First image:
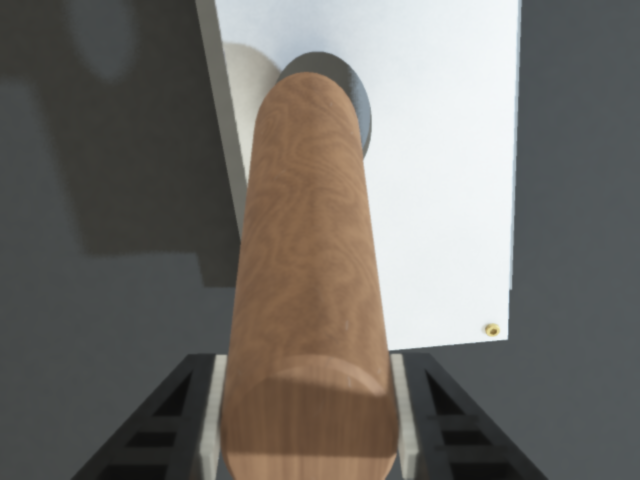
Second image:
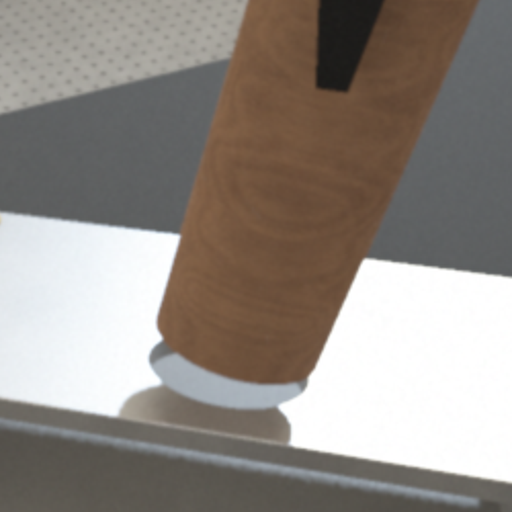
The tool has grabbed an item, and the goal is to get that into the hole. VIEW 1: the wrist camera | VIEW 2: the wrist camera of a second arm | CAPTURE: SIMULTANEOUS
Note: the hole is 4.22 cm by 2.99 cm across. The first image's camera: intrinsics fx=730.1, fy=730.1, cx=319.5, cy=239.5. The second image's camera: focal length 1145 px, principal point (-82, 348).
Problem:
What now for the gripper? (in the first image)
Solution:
Tilt the item's back end 6° toward the camera, pivoting on its tip. Turn it 6° counterclockwise, as seen from its back end. Shift the item 4 mm right. Then guide it straight in.
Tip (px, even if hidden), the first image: (306, 140)
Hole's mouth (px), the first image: (321, 122)
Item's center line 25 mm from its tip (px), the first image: (307, 189)
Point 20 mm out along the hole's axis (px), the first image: (322, 149)
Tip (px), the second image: (234, 343)
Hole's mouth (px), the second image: (227, 367)
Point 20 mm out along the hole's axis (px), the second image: (239, 310)
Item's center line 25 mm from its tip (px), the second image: (261, 268)
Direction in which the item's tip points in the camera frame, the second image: [-0.07, 0.72, 0.69]
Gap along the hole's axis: 12 mm
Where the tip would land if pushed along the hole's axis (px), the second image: (227, 378)
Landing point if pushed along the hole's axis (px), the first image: (306, 124)
